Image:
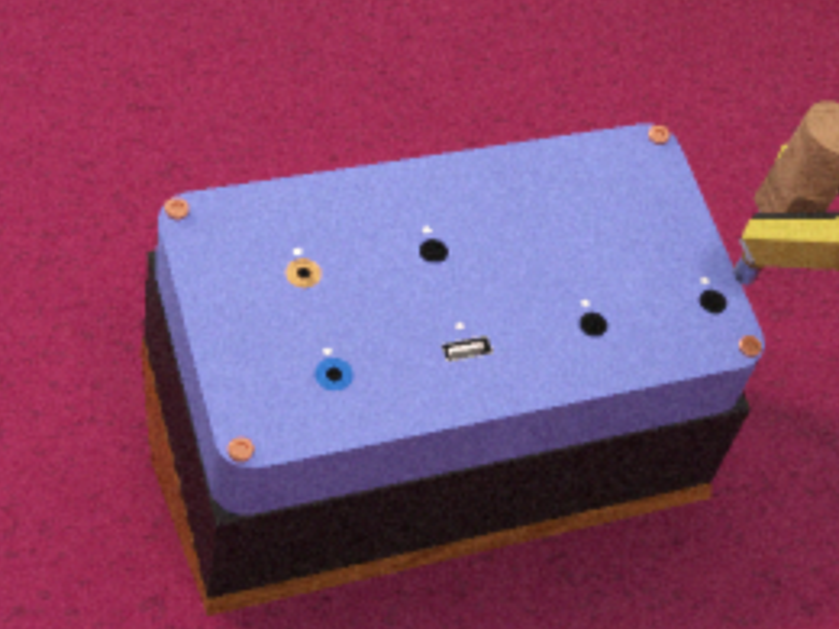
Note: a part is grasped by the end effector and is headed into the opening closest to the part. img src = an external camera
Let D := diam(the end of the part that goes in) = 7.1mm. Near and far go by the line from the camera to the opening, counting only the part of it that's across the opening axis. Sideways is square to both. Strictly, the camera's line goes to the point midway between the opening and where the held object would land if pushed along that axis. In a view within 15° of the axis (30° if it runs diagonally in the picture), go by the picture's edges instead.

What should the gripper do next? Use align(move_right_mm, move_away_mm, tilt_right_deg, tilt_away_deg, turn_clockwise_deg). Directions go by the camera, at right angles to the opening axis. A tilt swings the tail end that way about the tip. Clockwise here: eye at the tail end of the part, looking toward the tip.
align(-4.6, -6.7, -5, -5, 0)
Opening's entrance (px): (713, 301)
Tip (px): (744, 275)
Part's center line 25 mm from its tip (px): (778, 221)
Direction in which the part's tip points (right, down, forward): [-0.33, 0.62, 0.71]
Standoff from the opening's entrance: 8.3 mm
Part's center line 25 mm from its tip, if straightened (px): (768, 224)
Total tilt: 7 degrees
